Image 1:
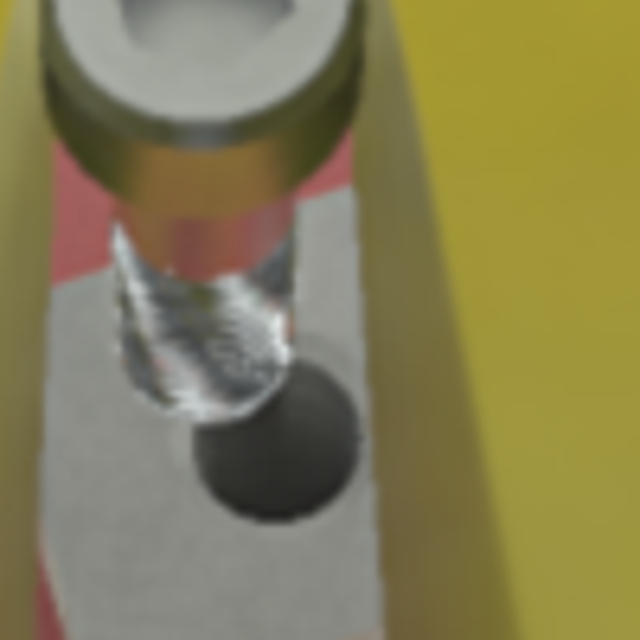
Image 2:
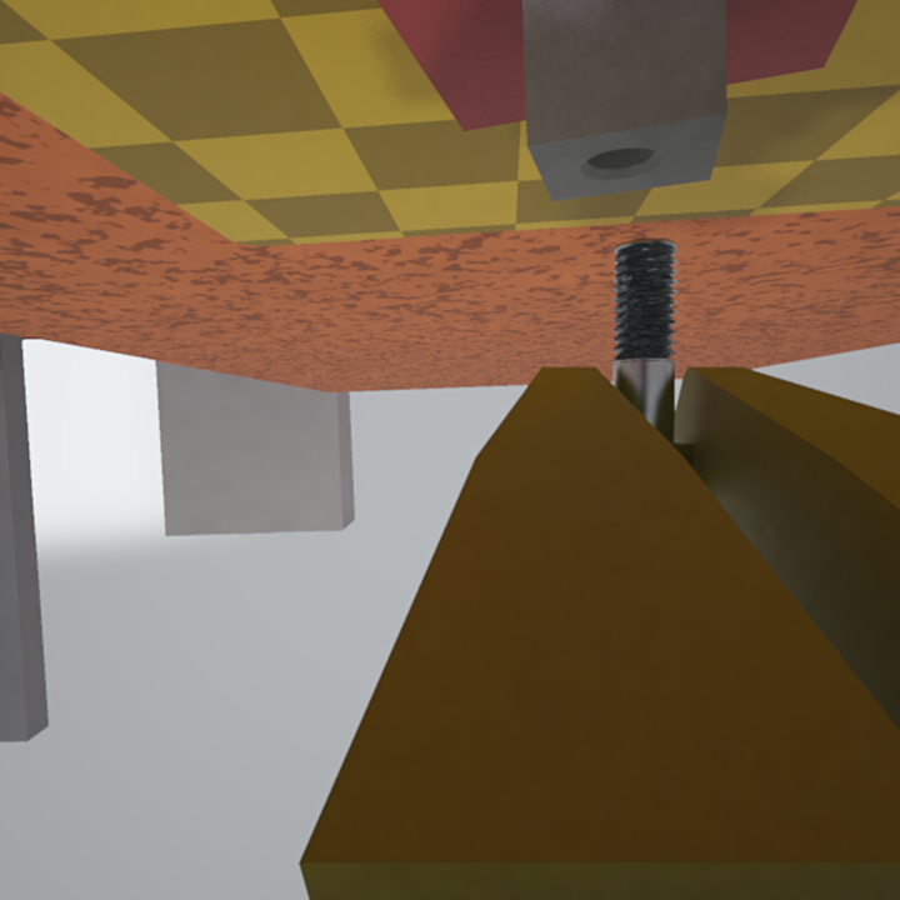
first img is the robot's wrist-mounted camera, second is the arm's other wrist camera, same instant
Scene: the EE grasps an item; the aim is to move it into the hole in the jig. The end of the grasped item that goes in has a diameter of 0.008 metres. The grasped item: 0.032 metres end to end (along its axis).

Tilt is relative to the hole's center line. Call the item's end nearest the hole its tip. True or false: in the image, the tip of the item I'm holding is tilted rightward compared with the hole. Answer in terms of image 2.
True

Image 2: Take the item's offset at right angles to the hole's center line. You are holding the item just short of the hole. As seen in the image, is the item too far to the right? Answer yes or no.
Yes

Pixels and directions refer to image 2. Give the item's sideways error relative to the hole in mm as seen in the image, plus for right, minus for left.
+3 mm

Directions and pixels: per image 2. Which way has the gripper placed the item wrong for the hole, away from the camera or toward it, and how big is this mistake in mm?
Away from the camera, 1 mm.

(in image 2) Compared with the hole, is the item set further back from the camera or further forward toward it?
Further back
